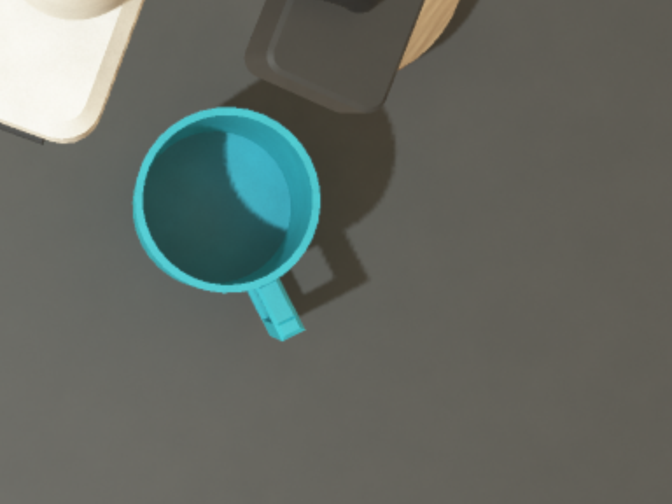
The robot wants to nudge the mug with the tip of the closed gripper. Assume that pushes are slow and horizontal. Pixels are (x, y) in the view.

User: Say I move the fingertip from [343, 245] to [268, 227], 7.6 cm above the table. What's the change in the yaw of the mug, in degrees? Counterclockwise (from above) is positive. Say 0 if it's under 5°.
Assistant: 0
